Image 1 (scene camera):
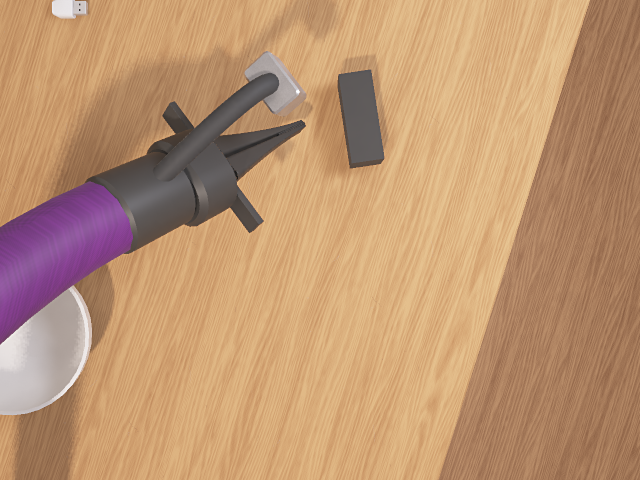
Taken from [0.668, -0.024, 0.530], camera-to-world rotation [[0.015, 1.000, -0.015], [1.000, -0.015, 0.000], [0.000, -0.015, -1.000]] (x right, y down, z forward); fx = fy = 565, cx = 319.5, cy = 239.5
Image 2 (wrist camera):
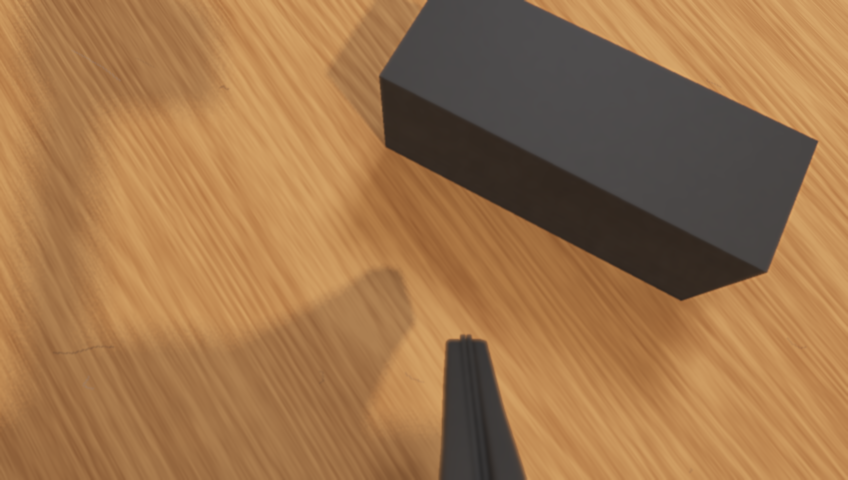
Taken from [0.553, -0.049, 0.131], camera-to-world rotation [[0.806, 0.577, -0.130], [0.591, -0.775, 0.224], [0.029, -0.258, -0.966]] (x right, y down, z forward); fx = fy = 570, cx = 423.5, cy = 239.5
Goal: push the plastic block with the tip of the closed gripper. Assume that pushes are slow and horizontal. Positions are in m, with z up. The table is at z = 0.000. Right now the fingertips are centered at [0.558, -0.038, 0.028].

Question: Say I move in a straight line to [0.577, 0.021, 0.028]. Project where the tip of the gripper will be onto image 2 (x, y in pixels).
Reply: [717, 168]

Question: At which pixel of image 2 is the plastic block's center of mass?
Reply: [573, 144]

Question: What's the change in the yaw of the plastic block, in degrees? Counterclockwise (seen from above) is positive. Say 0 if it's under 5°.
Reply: 26

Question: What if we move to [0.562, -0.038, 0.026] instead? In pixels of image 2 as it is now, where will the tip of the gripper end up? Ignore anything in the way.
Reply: [478, 370]
